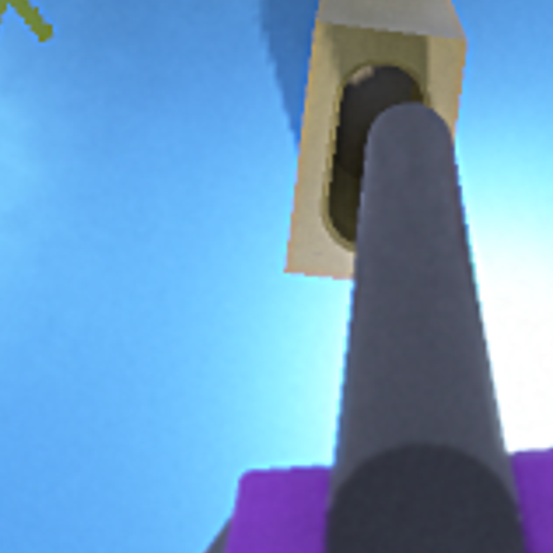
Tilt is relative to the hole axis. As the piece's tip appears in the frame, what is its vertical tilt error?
Tip tilted down
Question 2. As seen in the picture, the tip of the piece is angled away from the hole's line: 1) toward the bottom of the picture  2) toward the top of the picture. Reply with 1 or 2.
1
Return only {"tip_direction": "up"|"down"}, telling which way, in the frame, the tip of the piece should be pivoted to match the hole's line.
{"tip_direction": "up"}
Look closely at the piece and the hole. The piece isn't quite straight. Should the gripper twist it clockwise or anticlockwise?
clockwise
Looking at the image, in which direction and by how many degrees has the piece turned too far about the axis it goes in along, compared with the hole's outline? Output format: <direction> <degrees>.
counterclockwise 11.9
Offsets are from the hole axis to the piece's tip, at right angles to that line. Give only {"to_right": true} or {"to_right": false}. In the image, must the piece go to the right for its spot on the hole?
{"to_right": false}
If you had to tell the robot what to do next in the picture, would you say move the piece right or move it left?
I'd say move it left.
